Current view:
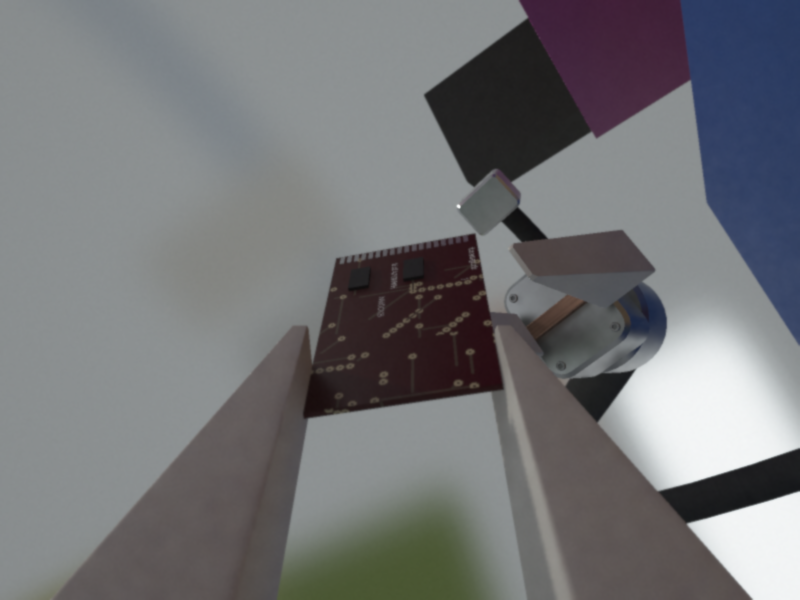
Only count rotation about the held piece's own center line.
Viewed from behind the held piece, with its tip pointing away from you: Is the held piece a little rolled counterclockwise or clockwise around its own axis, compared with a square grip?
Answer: Counterclockwise
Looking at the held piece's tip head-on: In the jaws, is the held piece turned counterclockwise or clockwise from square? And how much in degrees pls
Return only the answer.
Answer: Clockwise, 12°
